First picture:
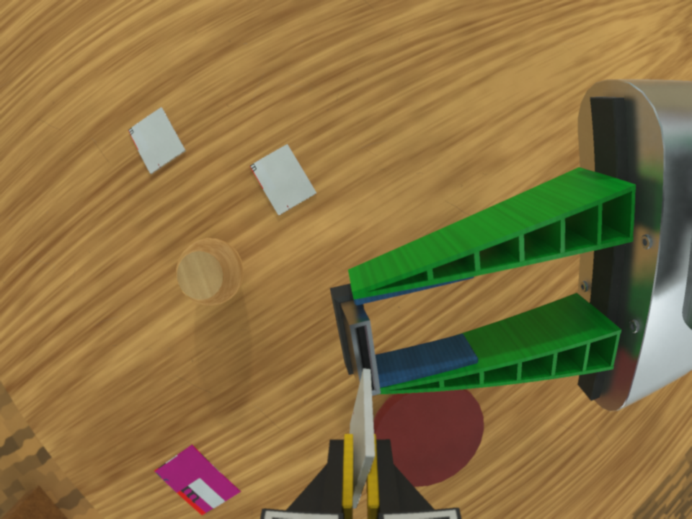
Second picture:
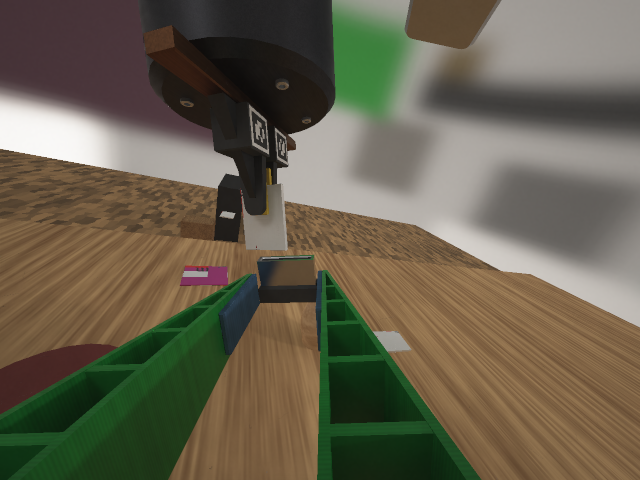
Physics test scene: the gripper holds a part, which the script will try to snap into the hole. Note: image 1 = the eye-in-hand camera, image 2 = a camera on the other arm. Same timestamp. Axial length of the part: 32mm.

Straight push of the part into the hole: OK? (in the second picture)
Not yet. Tilt the part's back end 3.6° to the left and 12.4° toward the viewer, pivoting on its leading end. Turn it 17.5° anticlockwise, as seen from its back end. Shift the part 9.0 mm to the right and 7.2 mm toward the viewer. Then slide it straight in.
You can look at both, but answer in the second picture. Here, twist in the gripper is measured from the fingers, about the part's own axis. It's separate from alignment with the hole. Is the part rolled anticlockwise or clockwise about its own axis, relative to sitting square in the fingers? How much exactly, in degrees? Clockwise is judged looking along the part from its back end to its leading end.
9.3° clockwise
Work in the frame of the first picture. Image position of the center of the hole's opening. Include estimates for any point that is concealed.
(366, 361)
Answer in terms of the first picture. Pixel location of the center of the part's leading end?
(359, 398)
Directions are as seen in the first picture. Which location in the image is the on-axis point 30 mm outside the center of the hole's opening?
(397, 432)
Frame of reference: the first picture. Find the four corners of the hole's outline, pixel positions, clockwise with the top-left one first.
(356, 328), (364, 326), (374, 390), (367, 393)
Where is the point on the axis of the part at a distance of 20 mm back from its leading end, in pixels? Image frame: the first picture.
(360, 448)
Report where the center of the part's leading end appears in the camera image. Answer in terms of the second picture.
(266, 249)
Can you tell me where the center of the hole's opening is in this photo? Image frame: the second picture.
(286, 258)
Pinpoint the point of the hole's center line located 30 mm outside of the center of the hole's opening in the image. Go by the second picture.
(278, 197)
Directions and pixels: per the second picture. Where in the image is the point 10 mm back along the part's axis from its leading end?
(264, 230)
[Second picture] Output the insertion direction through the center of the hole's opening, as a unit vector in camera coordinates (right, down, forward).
[0.06, 0.94, 0.34]
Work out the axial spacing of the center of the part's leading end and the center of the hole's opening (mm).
3.1
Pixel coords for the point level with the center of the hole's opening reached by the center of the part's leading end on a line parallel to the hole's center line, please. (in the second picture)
(267, 255)
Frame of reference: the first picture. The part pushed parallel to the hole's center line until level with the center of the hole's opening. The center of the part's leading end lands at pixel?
(357, 392)
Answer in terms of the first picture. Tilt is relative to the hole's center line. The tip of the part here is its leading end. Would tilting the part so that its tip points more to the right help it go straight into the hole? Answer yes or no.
no
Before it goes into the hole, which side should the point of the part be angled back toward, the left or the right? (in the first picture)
It should be angled back toward the left.
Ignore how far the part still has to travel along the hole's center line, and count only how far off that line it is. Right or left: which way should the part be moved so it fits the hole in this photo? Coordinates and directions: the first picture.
right
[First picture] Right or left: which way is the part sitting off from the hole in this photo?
left
